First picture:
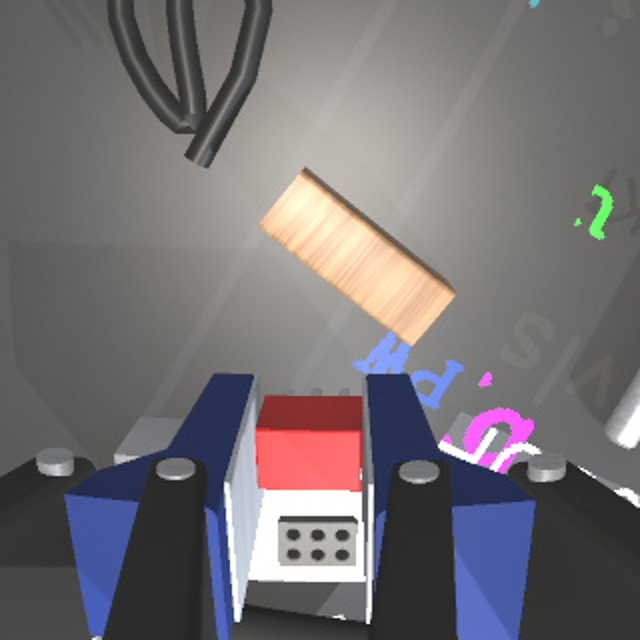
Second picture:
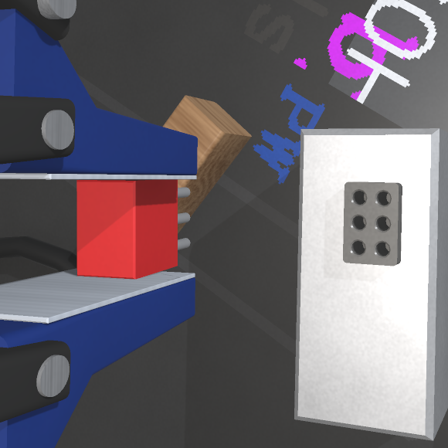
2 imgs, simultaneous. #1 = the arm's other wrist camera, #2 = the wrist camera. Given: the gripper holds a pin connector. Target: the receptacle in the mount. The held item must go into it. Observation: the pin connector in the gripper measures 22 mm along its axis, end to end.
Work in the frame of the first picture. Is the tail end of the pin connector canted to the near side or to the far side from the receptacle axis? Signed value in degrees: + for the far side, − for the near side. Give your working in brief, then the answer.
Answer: Leading end at (317, 404)
20 mm back along its center line: (308, 457)
If it were straight, that would be at (312, 449)
The difference has a component of 8.4 px to the far side
At about 5.62 px/mm, that's 8.4 / 5.62 = 1.5 mm
Its tail end leans asin(1.5 / 20) = 4° that way, so its leading end points to the near side
=> +4
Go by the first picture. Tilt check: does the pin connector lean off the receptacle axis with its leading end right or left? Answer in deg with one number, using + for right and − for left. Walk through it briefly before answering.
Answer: Leading end at (317, 404)
20 mm back along its center line: (308, 457)
If it were straight, that would be at (312, 449)
The difference has a component of 3.4 px left
At about 6.45 px/mm, that's 3.4 / 6.45 = 0.5 mm
Its tail end leans asin(0.5 / 20) = 1° that way, so its leading end points right
=> +1
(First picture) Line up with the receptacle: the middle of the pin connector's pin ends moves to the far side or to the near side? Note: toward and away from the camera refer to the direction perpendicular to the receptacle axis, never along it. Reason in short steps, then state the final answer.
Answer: The first picture: leading end at (317, 404), receptacle at (317, 545)
The second picture: leading end at (174, 217), receptacle at (370, 223)
Let g be the gap along the axis, d the offset away from the first picture's camera, and s the offset to the right in the first picture
s ≈ -2.1 mm
In the first picture it looks -25.8 mm out along the axis: 0.53 g + 0.85 d + 0.01 s = -25.8
In the second picture it looks 38.0 mm out along the axis: 0.29 g - 0.9 d - 0.32 s = 38.0
Solving: g = 11.8 mm, d = -37.7 mm
=> far side
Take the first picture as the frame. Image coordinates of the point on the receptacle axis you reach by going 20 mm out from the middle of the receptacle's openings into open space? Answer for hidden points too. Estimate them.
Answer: (314, 598)
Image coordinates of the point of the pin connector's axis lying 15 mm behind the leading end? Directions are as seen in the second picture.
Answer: (128, 225)
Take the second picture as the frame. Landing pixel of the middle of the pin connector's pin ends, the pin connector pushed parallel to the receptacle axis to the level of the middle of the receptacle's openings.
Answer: (206, 214)
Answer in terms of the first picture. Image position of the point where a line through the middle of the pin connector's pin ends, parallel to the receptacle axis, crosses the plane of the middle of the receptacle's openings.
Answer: (319, 383)
